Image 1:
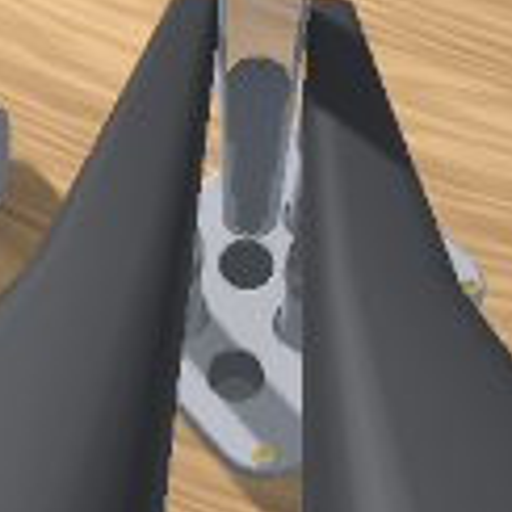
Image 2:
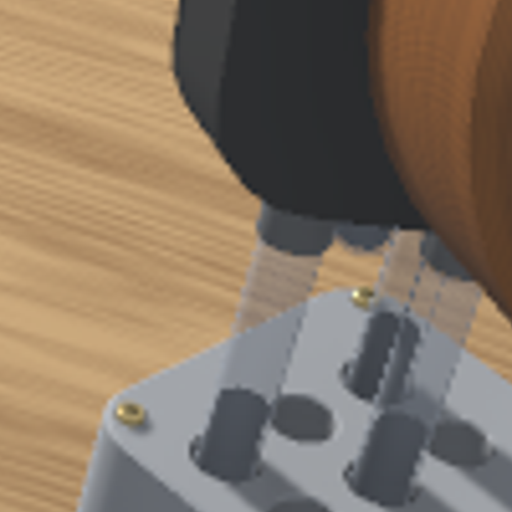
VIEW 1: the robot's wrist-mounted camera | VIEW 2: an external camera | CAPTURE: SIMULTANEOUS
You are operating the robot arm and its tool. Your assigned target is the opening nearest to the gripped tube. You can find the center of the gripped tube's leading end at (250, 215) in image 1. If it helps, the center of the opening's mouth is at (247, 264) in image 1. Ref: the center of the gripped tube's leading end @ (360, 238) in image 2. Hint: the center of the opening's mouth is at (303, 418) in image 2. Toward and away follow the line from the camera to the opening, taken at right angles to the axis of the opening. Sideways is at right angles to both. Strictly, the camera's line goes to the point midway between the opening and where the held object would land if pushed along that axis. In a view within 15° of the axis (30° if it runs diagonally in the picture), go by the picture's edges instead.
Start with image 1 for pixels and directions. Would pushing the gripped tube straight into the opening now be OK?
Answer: Yes. It's lined up and straight, so guide it straight in.
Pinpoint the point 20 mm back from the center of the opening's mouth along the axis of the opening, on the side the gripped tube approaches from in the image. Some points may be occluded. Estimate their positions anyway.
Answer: (249, 239)
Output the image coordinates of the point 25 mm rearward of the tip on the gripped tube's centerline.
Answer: (253, 166)
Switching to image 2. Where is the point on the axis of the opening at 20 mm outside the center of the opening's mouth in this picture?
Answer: (334, 319)
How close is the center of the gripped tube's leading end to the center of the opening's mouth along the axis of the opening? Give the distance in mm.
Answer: 36.0 mm
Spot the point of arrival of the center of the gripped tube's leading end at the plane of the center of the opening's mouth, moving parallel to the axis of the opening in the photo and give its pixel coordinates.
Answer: (303, 419)
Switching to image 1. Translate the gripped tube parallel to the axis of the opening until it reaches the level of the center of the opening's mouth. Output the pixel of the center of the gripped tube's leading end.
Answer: (247, 265)
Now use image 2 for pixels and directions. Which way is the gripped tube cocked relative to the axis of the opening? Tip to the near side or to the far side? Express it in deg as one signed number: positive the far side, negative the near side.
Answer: 0.0
